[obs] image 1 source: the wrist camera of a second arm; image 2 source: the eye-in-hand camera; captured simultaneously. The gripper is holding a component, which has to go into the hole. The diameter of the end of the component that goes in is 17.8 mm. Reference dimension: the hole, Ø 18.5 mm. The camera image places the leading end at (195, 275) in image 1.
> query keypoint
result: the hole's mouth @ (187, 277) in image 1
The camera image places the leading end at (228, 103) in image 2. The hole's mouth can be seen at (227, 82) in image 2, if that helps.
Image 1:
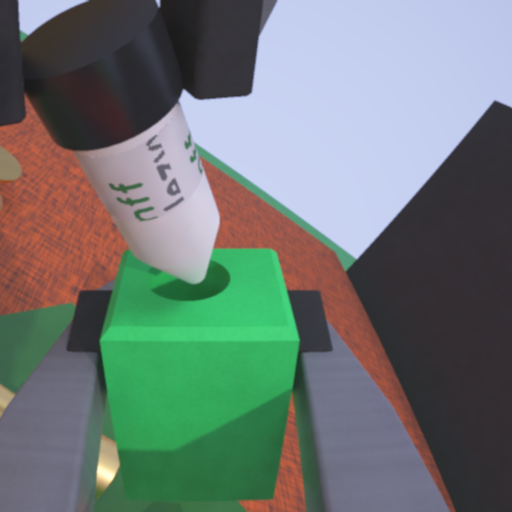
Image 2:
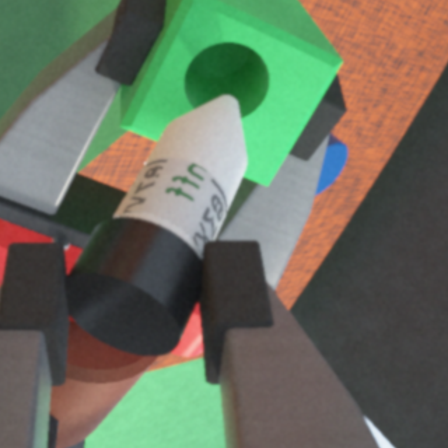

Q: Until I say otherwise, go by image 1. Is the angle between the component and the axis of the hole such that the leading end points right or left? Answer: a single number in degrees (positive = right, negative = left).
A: 15
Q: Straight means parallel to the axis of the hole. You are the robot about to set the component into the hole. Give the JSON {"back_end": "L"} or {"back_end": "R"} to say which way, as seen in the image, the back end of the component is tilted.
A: {"back_end": "L"}
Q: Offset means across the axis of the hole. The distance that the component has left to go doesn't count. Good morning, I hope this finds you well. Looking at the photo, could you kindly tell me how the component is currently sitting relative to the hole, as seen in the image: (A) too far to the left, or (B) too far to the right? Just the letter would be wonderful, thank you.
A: B
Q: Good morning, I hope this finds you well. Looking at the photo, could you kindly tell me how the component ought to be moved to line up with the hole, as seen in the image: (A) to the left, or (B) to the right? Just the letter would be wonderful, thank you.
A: A
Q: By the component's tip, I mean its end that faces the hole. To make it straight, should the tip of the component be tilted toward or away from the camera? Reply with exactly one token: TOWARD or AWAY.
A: TOWARD
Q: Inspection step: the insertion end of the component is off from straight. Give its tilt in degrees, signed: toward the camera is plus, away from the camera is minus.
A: -24°
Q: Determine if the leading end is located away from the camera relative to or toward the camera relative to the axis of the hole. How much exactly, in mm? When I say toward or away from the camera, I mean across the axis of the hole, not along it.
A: toward, 3.4 mm
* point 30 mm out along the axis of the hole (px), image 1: (186, 142)
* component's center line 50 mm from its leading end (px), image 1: (102, 76)
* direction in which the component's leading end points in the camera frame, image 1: [0.25, 0.57, 0.78]
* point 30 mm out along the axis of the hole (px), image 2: (247, 147)
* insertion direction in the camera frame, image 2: [-0.01, -0.54, 0.84]
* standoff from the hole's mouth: 2.6 mm
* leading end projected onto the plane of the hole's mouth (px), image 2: (226, 98)
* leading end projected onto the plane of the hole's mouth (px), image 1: (195, 285)
